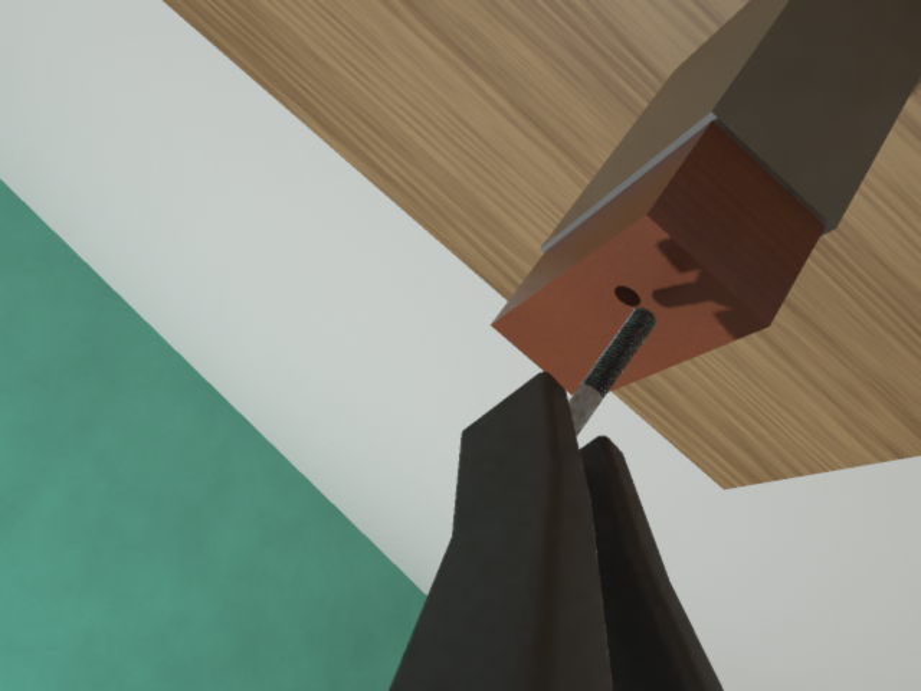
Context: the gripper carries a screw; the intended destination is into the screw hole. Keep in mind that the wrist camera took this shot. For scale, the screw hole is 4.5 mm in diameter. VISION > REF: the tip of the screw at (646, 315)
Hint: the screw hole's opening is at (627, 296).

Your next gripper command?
Swing the screw's back end 2.1° right and 4.7° to the near side, pivoting on its tip. Shift the screw 4 mm left and 3 mm to the far side. Then guide it straight in.
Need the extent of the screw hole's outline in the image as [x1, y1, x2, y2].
[614, 285, 640, 306]
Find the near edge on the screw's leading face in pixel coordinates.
(649, 310)
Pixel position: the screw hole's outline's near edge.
(631, 289)
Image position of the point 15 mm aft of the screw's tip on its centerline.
(592, 391)
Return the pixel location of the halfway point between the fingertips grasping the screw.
(542, 446)
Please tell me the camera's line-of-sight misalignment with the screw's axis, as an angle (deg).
61.2°
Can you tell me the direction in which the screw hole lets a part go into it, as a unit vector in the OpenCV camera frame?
[0.55, -0.72, 0.43]
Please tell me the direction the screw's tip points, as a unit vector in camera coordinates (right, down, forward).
[0.59, -0.73, 0.35]
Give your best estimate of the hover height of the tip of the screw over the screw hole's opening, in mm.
3 mm
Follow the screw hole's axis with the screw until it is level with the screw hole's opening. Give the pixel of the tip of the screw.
(655, 300)
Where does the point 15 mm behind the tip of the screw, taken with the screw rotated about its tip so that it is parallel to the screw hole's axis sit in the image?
(597, 390)
